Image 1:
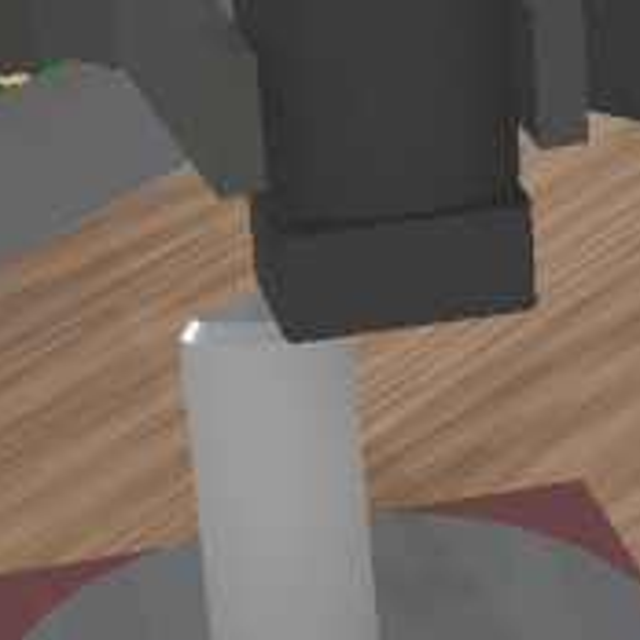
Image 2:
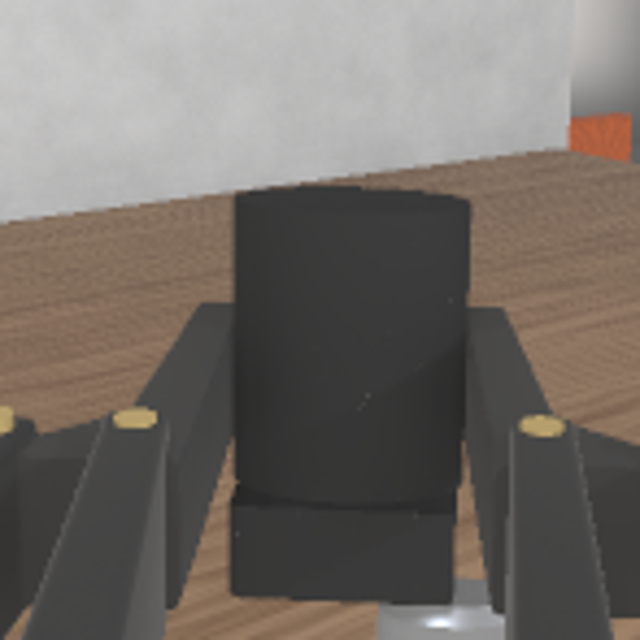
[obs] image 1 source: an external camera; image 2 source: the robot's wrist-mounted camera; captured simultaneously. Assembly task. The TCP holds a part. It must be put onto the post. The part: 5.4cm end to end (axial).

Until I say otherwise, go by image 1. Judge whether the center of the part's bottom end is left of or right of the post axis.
Right

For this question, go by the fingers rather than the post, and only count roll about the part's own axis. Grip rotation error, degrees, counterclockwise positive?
-3°

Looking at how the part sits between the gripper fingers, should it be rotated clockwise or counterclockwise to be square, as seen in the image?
Counterclockwise

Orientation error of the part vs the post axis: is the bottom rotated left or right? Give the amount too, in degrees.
0°

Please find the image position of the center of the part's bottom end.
(394, 292)

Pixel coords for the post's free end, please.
(263, 307)

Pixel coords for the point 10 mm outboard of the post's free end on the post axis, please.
(256, 230)

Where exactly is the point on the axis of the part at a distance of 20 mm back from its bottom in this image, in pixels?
(382, 136)

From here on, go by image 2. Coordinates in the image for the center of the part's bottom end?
(346, 564)

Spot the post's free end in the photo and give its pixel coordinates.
(454, 592)

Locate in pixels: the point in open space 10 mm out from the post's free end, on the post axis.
(456, 525)

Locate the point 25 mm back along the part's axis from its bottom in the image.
(349, 400)

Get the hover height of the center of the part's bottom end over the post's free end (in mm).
1

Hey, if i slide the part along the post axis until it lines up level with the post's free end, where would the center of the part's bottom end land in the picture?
(346, 573)

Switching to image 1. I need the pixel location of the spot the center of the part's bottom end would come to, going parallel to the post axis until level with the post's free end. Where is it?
(395, 303)
